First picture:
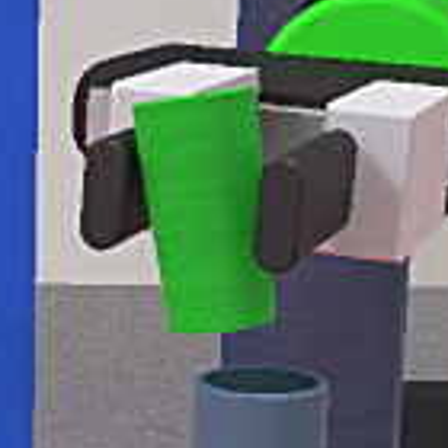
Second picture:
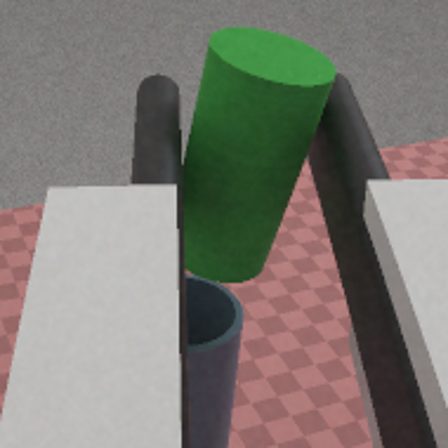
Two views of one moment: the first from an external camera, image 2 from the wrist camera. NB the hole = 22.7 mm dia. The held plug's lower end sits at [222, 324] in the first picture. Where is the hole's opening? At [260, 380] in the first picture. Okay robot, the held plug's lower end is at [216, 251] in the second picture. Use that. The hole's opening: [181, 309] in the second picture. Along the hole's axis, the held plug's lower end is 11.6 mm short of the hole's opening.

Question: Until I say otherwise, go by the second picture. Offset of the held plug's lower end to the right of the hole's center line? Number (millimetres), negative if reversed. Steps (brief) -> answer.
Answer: Lower end at [216, 251], hole at [181, 309]
Gap along the axis ≈ 11.6 mm
Pushed straight in, it lands at [212, 296]
Its miss has a component of 30.3 px to the right
Scale that way ≈ 4.77 px/mm
Offset = 30.3 / 4.77 = 6.4 mm
=> 6.4

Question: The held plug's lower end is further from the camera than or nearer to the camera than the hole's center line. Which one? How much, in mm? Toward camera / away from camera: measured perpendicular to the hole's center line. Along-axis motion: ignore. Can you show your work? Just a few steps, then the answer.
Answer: The second picture: lower end at [216, 251], hole at [181, 309]
The first picture: lower end at [222, 324], hole at [260, 380]
Let g be the gap along the axis, d the offset away from the second picture's camera, and s the offset to the right in the second picture
s ≈ 6.4 mm
In the second picture it looks 12.4 mm out along the axis: 0.78 g + 0.63 d - 0.01 s = 12.4
In the first picture it looks 10.6 mm out along the axis: 0.97 g - 0.22 d + 0.07 s = 10.6
Solving: g = 11.7 mm, d = 5.3 mm
=> 5.3 mm further

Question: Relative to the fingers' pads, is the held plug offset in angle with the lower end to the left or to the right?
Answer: Left

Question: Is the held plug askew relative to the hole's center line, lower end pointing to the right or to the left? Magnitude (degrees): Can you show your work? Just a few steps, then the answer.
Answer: Lower end at [216, 251]
30 mm back along its center line: [253, 124]
If it were straight, that would be at [226, 120]
The difference has a component of 26.8 px to the right
At about 5.33 px/mm, that's 26.8 / 5.33 = 5.0 mm
Its top leans asin(5.0 / 30) = 10° that way, so its lower end points to the left
=> 10° left
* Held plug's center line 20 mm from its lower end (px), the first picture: [209, 222]
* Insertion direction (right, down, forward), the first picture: [0.00, 0.97, 0.23]
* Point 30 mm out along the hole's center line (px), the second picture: [188, 185]
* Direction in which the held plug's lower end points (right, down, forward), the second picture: [-0.20, 0.83, 0.53]
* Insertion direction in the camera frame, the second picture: [-0.03, 0.85, 0.53]
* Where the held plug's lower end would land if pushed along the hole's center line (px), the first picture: [220, 382]
